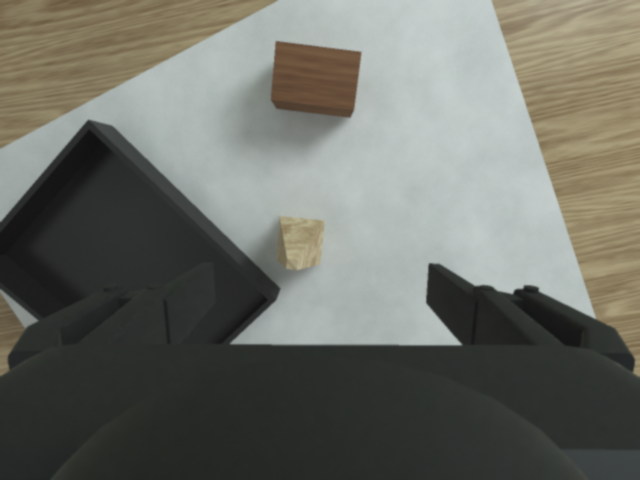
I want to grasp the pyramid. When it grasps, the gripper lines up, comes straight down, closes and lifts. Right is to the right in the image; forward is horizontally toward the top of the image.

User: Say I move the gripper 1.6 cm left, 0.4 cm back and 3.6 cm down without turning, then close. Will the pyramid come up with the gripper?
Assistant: Yes.

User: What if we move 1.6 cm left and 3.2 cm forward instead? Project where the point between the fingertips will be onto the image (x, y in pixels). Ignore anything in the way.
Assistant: (286, 217)

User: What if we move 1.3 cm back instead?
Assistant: (320, 308)
